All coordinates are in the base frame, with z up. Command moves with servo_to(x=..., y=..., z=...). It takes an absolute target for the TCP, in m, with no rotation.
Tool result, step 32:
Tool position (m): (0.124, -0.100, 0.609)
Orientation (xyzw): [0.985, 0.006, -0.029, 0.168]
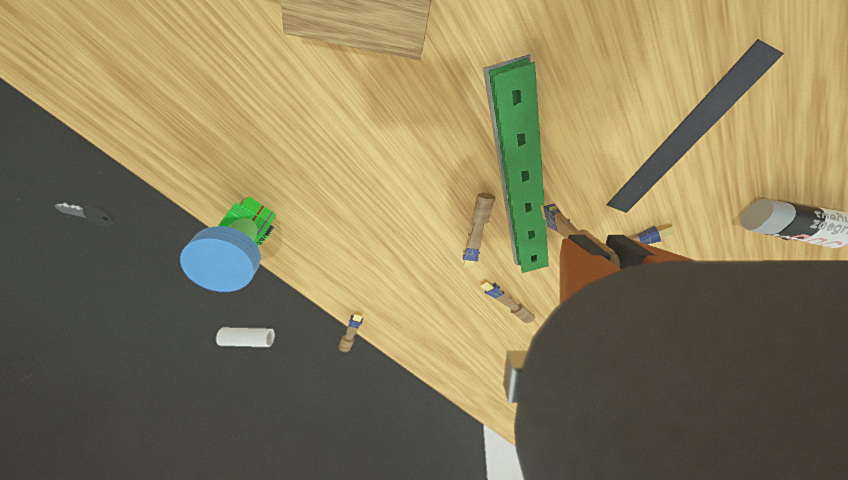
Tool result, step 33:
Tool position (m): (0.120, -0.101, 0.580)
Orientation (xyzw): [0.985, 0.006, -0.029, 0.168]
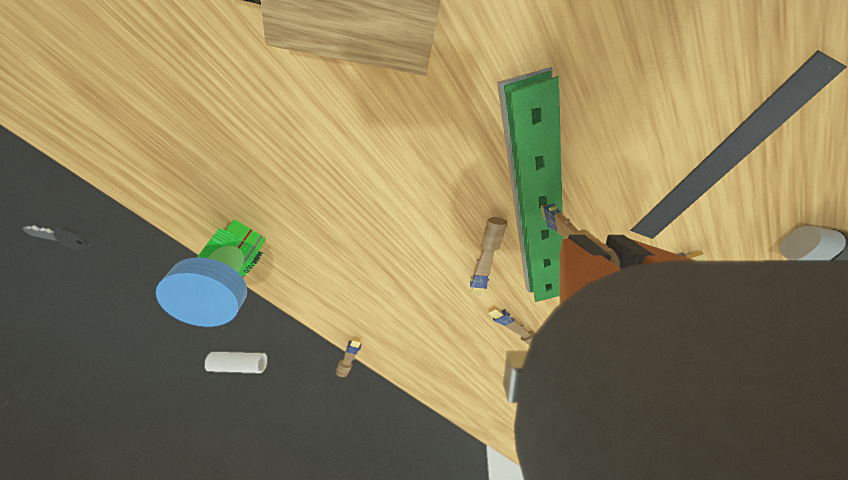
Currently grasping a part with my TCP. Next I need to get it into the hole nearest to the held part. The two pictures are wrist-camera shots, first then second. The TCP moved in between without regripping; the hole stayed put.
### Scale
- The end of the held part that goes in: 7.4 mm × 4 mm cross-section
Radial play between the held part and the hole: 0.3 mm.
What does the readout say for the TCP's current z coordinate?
0.580 m
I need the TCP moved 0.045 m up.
servo_to(x=0.120, y=-0.101, z=0.625)
